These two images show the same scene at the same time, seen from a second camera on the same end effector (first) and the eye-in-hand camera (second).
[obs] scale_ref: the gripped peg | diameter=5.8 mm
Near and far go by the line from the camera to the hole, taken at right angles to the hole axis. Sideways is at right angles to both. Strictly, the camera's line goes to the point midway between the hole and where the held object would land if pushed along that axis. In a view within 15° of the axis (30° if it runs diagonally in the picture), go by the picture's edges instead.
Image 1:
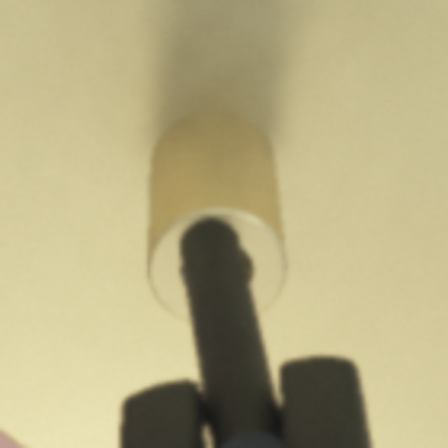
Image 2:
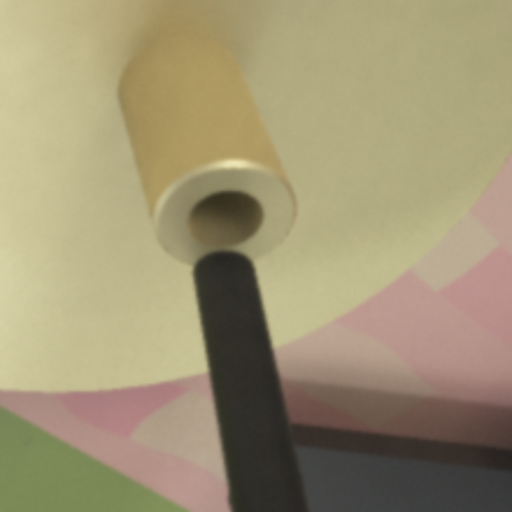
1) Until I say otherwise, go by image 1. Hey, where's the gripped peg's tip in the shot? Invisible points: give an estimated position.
[209, 246]
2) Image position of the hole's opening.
[217, 271]
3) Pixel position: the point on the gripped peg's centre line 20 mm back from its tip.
[231, 357]
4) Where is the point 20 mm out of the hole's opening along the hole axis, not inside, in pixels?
[221, 394]
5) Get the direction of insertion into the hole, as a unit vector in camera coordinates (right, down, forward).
[0.03, -0.45, 0.89]
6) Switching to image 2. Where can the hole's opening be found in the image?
[225, 219]
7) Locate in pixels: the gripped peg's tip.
[223, 272]
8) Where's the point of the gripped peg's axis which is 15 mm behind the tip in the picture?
[250, 406]
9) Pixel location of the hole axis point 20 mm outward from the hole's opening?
[285, 390]
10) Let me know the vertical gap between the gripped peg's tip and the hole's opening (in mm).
2.5 mm
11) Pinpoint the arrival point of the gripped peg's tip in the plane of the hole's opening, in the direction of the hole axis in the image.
[217, 253]
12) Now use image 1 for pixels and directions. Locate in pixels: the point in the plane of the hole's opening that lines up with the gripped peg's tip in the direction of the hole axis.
[209, 232]
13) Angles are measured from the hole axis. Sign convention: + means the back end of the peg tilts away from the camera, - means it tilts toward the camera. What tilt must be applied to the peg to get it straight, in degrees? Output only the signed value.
+3
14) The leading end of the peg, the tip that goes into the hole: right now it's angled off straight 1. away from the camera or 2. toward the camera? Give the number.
1
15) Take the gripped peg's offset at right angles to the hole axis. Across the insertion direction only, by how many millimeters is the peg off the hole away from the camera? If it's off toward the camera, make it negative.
-4.3 mm
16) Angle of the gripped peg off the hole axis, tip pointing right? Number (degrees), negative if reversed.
-4
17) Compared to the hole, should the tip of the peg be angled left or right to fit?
Right.
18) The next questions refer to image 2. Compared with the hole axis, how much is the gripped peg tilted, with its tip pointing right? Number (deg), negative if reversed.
5
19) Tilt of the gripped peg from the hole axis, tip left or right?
Right
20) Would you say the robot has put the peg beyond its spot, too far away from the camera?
Yes
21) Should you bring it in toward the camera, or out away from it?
In toward the camera
